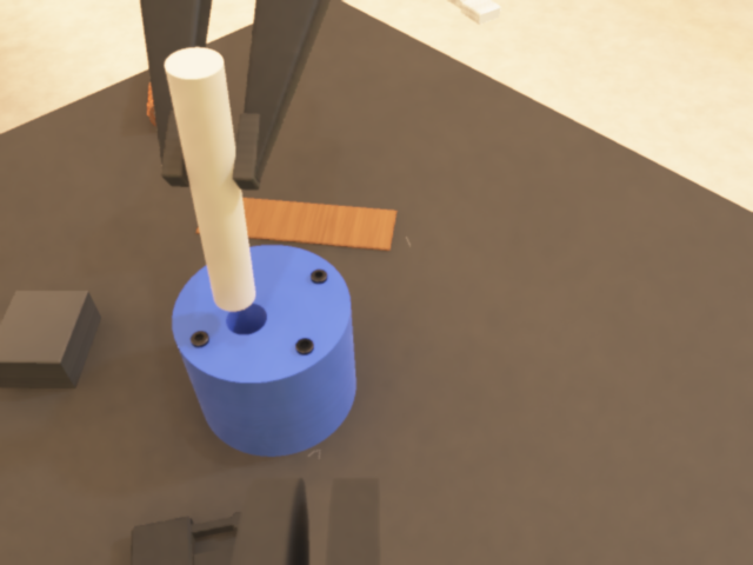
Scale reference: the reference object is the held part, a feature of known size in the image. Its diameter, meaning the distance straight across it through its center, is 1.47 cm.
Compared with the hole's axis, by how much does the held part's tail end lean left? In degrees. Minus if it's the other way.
-3

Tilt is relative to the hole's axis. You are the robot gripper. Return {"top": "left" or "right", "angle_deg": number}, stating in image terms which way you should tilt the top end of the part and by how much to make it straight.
{"top": "left", "angle_deg": 3}

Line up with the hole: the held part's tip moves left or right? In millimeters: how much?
2.2 mm right

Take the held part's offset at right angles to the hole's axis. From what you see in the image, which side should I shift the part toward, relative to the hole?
The right

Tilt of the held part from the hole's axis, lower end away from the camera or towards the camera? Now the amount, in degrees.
1° away

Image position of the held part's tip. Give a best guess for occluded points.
(234,297)

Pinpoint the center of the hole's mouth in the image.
(246,318)

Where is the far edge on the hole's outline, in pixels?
(242,303)

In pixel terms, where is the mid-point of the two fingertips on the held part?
(210,183)

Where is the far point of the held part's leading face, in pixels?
(231,283)

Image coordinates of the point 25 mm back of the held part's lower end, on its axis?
(226,248)

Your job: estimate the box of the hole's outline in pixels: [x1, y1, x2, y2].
[226, 303, 267, 335]

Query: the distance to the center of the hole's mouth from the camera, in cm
26.5 cm

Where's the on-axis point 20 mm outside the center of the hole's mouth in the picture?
(237,283)

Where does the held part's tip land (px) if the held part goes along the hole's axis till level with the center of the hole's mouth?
(240,318)

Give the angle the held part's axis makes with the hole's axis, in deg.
3
